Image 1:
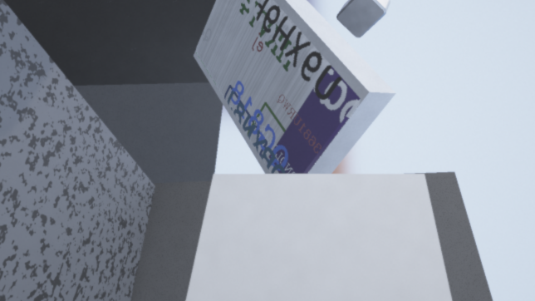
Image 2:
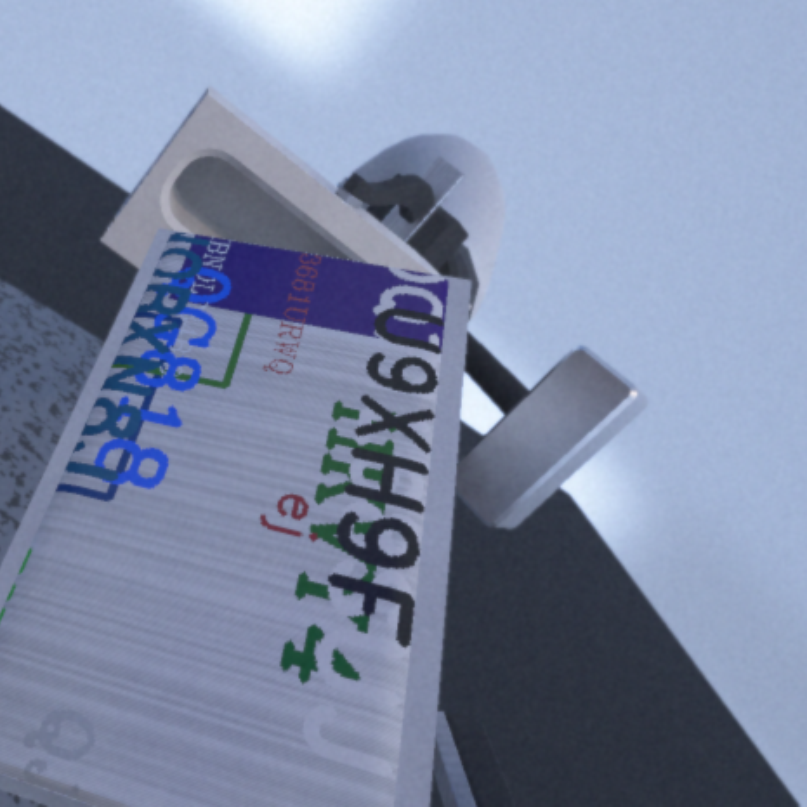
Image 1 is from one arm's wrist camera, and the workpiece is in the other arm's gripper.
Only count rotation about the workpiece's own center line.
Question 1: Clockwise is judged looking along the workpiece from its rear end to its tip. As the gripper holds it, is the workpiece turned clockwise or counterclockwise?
Counterclockwise
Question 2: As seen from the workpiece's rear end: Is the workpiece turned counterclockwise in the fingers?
Yes
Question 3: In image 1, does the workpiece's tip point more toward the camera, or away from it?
Toward
